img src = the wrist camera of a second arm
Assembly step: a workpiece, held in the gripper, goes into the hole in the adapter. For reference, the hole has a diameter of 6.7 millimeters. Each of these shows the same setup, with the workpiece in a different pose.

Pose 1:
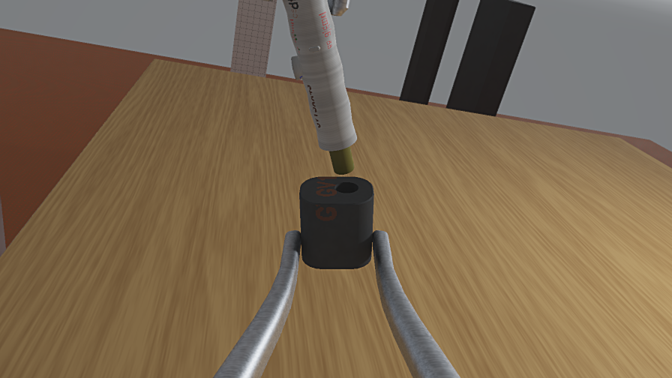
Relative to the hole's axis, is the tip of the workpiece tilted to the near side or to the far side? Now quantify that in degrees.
Far side, 5°

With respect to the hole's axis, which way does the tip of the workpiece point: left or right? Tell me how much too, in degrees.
Right, 12°

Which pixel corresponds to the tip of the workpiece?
x=344, y=169

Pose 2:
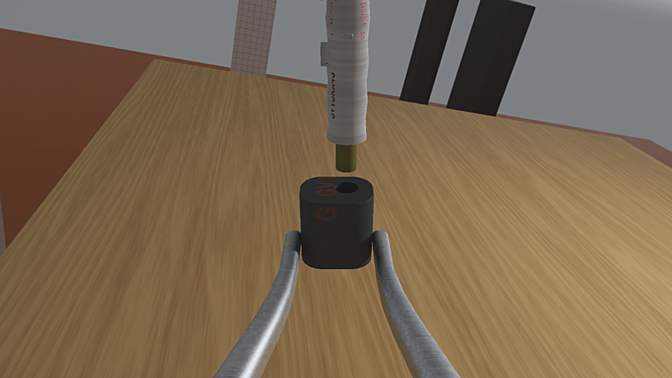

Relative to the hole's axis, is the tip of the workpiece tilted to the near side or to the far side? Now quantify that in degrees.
0°

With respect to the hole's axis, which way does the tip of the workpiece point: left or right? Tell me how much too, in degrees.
0°

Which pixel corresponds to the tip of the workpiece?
x=346, y=168

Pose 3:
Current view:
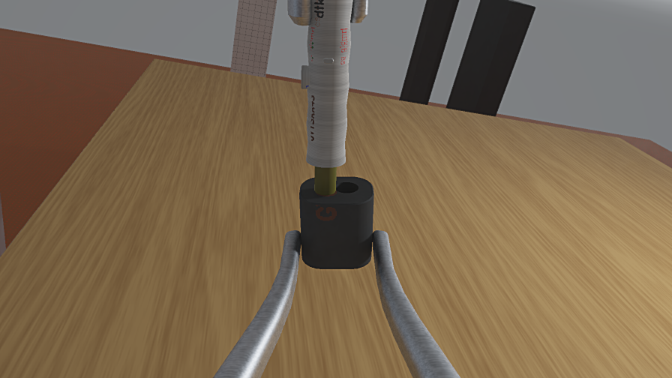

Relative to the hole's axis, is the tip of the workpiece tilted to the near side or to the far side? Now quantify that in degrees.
Near side, 3°

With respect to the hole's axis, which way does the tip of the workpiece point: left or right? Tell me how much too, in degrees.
Left, 2°

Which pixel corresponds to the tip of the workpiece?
x=325, y=190

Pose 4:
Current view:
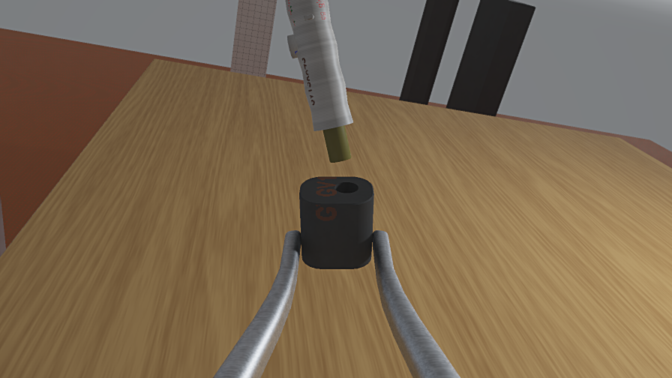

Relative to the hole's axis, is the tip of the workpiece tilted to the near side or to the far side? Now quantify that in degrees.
Near side, 17°

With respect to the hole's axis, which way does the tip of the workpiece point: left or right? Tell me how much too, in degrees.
Right, 13°

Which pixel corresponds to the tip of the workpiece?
x=340, y=160

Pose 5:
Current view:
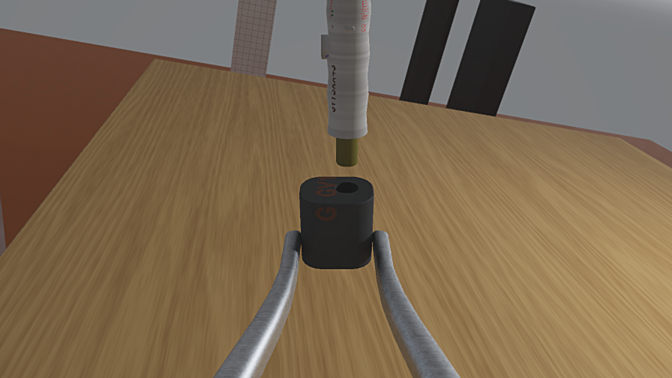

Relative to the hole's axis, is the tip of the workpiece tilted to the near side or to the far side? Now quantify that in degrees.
0°

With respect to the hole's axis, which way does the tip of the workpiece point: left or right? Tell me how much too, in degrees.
0°

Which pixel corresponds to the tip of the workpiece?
x=346, y=162

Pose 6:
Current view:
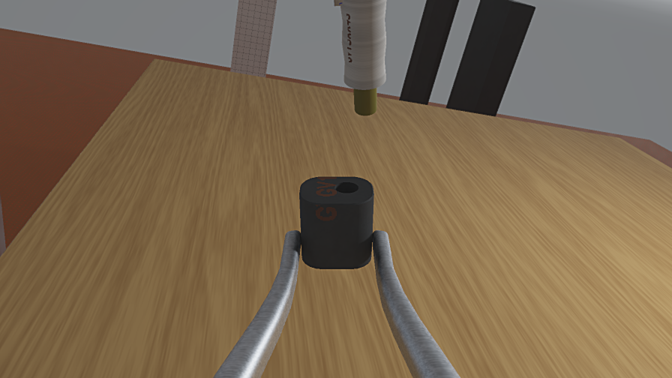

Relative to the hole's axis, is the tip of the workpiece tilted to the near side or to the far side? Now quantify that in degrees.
Far side, 13°

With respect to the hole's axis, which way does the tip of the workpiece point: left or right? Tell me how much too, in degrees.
Right, 3°

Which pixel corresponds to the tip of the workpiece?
x=365, y=110

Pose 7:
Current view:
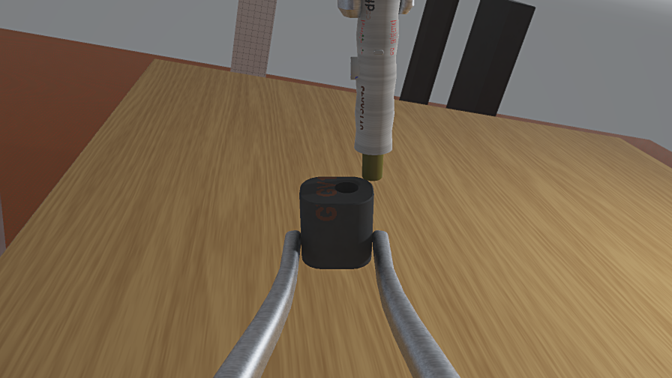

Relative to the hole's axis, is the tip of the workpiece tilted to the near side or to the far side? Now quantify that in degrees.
0°

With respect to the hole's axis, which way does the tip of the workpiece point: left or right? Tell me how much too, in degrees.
0°

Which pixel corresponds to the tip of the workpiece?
x=372, y=176

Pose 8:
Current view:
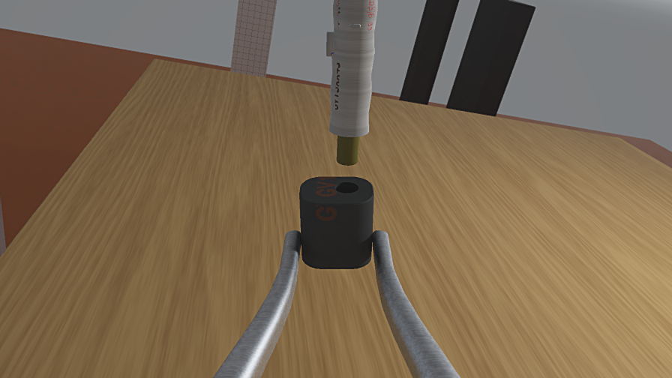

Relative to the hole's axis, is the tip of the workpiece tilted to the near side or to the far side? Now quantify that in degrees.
Near side, 1°

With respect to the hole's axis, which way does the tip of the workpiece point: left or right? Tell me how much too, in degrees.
Left, 2°

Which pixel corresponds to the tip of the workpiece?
x=347, y=161
